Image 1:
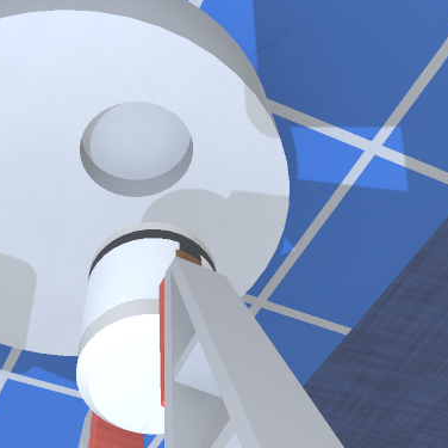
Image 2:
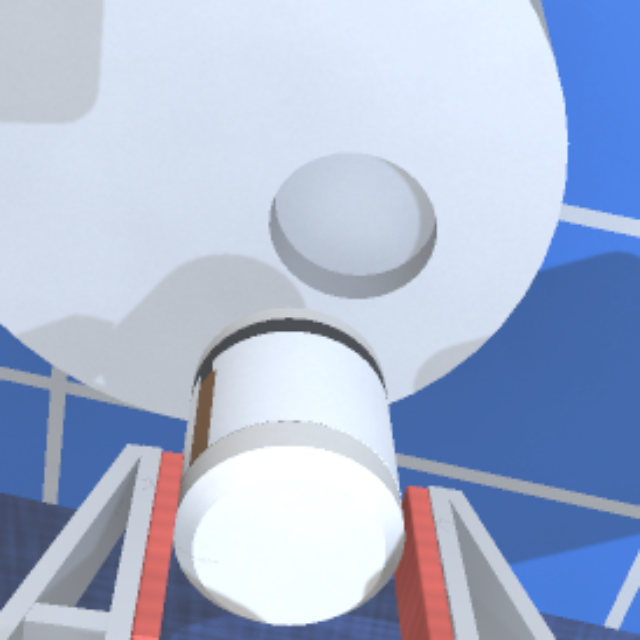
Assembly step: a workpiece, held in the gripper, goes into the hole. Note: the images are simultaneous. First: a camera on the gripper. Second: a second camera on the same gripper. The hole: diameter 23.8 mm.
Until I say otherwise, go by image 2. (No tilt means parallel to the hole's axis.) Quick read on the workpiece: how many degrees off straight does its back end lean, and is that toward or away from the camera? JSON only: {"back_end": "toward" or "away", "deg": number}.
{"back_end": "toward", "deg": 5}
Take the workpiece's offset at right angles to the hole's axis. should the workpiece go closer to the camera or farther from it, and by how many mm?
closer to the camera, 4.6 mm
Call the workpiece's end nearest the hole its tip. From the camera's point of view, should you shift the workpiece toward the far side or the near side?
The near side
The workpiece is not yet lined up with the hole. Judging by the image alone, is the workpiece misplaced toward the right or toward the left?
Toward the left
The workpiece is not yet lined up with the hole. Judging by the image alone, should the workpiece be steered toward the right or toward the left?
Toward the right
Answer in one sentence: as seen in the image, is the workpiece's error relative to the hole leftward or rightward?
Its error is leftward.
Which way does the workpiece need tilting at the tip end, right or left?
Right
